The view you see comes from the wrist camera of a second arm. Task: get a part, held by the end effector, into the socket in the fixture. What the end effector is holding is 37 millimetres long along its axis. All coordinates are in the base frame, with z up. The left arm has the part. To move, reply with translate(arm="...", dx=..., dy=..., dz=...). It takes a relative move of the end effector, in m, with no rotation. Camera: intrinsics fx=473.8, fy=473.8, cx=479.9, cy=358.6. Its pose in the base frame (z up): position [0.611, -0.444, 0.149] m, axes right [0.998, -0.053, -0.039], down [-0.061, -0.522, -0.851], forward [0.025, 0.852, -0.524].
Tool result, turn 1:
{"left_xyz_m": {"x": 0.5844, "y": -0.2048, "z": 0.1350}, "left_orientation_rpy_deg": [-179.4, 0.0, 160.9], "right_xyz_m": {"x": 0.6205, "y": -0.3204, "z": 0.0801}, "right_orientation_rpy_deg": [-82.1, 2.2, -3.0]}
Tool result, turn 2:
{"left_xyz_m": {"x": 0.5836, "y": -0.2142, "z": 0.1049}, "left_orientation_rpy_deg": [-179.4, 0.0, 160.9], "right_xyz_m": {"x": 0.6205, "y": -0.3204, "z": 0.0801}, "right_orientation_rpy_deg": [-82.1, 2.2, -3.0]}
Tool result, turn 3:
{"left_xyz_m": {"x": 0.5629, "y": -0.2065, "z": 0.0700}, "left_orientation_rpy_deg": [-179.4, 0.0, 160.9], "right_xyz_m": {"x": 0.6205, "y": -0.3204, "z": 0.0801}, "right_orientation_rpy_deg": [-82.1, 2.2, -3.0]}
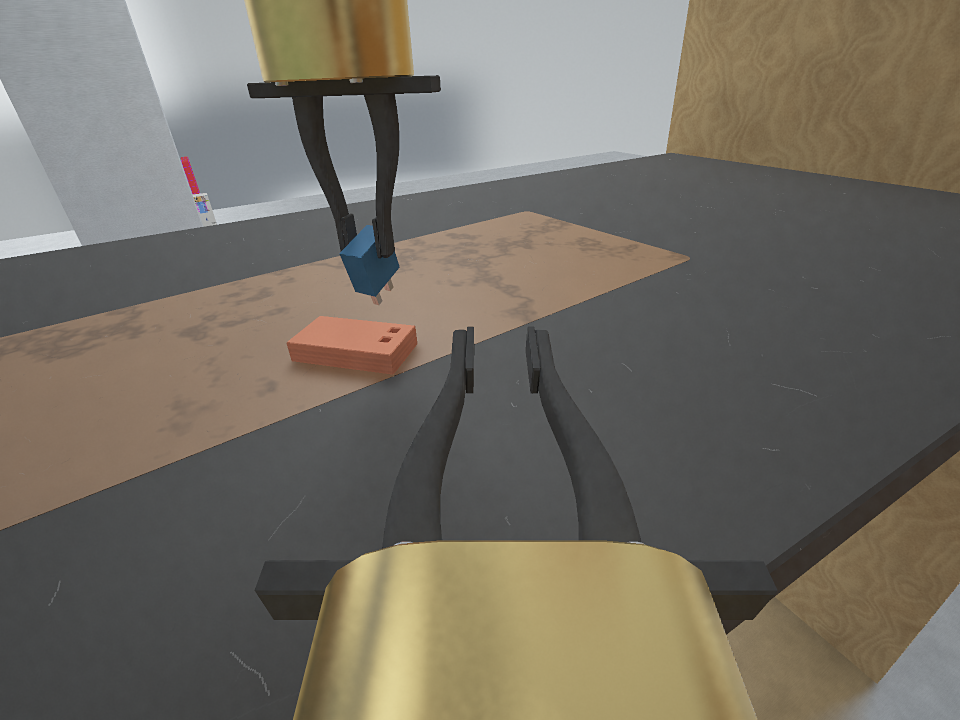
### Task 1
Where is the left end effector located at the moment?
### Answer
{"x": 0.5629, "y": -0.2065, "z": 0.0700}
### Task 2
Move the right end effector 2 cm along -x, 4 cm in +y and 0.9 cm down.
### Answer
translate(arm="right", dx=-0.0200, dy=0.0400, dz=-0.0090)
